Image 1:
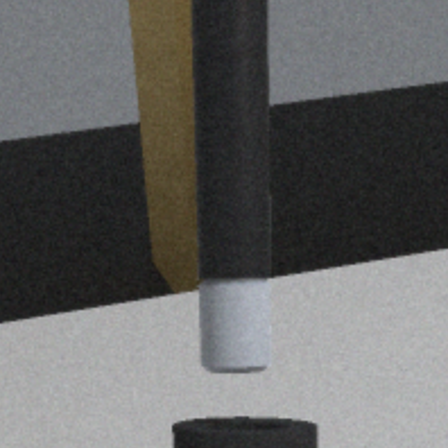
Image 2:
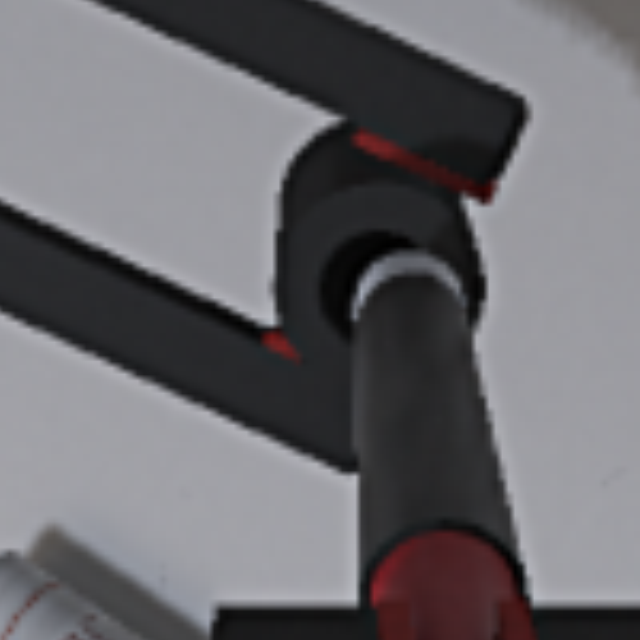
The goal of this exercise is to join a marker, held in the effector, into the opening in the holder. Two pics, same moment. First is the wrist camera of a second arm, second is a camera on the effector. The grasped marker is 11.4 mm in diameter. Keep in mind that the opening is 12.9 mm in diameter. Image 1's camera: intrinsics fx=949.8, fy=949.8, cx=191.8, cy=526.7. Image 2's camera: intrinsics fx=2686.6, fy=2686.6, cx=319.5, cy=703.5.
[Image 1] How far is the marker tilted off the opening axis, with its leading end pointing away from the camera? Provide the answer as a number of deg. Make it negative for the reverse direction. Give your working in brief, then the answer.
If it were straight, the marker would be seen about 86° from end-on
It's seen about 85° from end-on
Its rear end leans 86 - 85 = 1° towards the camera, so its leading end points away from the camera
=> 1
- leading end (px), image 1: [236, 370]
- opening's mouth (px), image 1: [245, 424]
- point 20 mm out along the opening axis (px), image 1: [246, 297]
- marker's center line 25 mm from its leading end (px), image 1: [233, 208]
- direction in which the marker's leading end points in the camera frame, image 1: [0.03, 0.97, 0.25]
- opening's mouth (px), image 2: [379, 289]
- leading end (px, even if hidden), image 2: [409, 303]
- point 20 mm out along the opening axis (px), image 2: [383, 329]
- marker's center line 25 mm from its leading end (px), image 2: [414, 346]
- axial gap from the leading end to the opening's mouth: 8.5 mm
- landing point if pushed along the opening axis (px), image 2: [406, 287]
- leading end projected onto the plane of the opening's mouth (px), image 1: [235, 422]
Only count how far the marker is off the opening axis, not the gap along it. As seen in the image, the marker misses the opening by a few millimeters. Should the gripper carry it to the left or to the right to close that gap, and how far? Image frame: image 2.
To the left, 3.0 mm
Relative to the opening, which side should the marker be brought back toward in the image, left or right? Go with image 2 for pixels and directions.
Left
